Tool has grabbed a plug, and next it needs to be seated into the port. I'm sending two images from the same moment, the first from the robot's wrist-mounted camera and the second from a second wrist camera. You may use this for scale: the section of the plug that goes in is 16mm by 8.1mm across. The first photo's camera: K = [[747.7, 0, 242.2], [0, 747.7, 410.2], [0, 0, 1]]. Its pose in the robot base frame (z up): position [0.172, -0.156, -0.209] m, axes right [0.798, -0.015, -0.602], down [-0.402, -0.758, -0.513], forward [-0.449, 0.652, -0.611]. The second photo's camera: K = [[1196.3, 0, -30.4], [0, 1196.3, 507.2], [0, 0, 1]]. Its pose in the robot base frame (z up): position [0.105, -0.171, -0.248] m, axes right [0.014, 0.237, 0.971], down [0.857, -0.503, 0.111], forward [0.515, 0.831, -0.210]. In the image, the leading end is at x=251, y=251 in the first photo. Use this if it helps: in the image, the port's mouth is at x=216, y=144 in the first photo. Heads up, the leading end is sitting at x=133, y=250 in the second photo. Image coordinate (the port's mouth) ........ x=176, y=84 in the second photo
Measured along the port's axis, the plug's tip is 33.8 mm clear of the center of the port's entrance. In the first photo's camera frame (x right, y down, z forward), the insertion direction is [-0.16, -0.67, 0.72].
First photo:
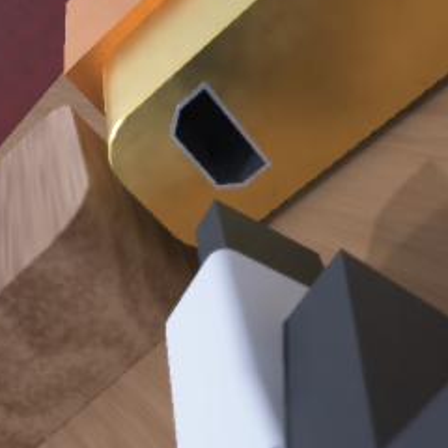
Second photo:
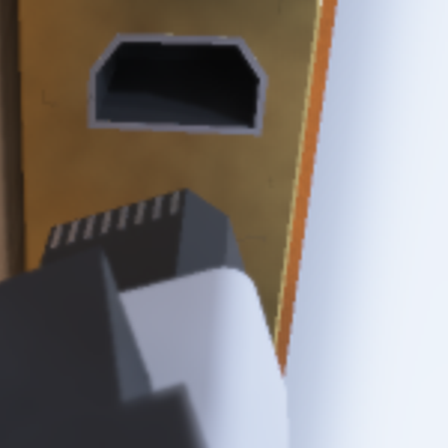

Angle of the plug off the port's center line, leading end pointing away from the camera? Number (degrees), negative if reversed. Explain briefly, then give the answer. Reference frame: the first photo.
Leading end at x=251, y=251
20 mm back along its center line: x=277, y=340
If it were straight, that would be at x=281, y=344
The difference has a component of 5.5 px toward the camera
At about 7.02 px/mm, that's 5.5 / 7.02 = 0.8 mm
Its rear end leans asin(0.8 / 20) = 2° that way, so its leading end points away from the camera
So: 2
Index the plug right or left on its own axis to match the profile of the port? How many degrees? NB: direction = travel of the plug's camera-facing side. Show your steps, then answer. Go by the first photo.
Across its leading end, its midline runs from x=234, y=275 to x=268, y=226
Matched to the port, that would run from x=227, y=269 to x=275, y=232
So it's rolled about 20° left
So: right, 20°
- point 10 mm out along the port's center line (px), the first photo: x=225, y=171
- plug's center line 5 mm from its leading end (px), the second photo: x=127, y=282
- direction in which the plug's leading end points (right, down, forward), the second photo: [0.19, -0.65, 0.73]
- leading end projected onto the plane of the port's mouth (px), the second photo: x=177, y=84
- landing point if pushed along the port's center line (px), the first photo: x=215, y=143
